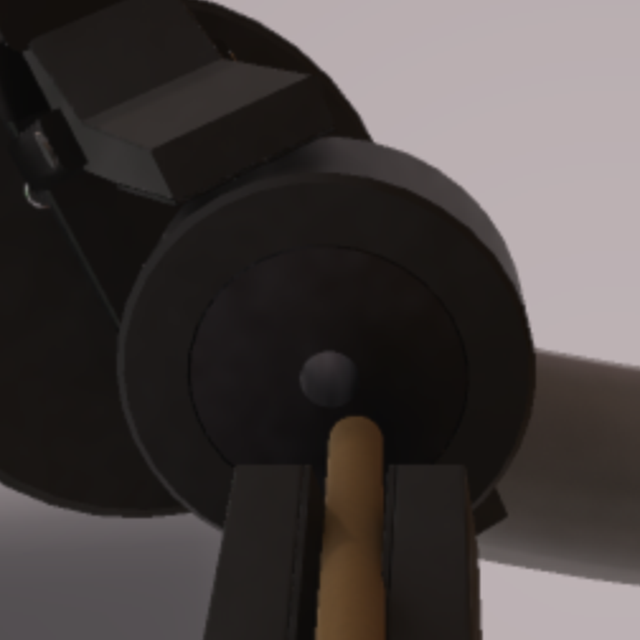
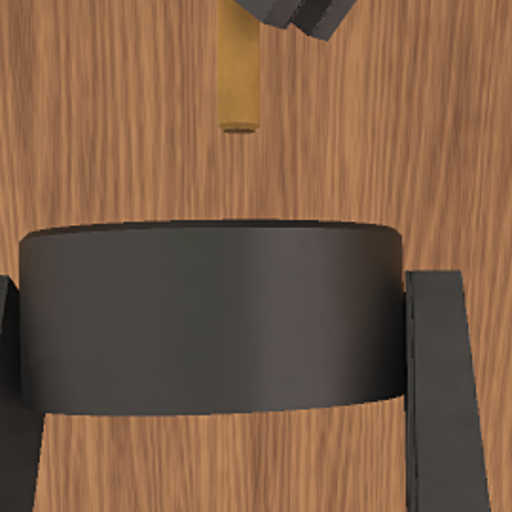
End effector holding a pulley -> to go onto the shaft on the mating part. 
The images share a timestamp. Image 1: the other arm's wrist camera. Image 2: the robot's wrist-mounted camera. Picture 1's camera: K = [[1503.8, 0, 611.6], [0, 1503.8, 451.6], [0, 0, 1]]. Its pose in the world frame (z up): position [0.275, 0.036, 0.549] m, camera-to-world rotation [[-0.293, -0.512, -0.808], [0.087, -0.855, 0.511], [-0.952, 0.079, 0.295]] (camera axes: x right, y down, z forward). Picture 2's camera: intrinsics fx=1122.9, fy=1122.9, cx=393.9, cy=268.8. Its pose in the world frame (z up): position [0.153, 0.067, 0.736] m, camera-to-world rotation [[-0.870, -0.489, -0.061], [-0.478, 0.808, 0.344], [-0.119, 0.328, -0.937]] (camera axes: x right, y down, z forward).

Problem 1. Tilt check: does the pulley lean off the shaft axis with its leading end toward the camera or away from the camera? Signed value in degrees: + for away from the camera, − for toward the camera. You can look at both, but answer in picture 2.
-1
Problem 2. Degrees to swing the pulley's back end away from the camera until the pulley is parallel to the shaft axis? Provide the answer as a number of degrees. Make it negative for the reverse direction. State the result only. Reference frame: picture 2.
-1
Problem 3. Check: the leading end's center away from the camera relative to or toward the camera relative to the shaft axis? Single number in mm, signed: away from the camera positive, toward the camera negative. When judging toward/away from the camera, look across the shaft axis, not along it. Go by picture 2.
-1.5
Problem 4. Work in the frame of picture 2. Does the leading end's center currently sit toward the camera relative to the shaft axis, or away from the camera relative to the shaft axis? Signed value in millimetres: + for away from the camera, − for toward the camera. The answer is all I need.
-1.5
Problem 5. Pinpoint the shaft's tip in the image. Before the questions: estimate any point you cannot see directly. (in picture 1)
(355, 437)
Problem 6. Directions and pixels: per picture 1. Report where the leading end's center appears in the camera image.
(330, 379)
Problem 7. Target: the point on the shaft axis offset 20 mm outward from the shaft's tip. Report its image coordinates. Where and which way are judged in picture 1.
(357, 366)
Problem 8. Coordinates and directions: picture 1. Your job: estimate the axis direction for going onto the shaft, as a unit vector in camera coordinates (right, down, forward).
[0.15, 0.39, -0.91]
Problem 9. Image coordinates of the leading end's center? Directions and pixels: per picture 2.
(215, 233)
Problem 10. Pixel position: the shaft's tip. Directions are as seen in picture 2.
(238, 131)
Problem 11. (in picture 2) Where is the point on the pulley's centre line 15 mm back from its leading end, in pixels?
(218, 368)
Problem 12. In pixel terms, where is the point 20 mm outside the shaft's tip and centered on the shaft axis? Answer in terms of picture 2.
(239, 306)
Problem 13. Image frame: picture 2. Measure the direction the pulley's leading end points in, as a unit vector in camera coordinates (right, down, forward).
[-0.03, -1.00, 0.03]
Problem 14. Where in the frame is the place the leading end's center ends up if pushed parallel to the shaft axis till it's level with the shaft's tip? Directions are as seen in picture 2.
(215, 128)
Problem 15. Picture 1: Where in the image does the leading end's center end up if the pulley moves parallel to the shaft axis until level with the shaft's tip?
(326, 423)
